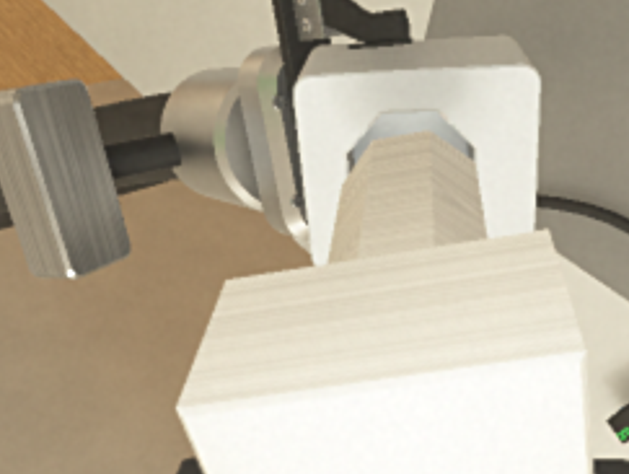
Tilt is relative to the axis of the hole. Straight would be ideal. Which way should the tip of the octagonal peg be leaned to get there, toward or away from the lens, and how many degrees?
Away from the lens, 4°

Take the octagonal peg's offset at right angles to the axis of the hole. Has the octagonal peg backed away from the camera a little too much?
No

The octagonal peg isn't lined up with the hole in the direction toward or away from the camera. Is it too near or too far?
Too near
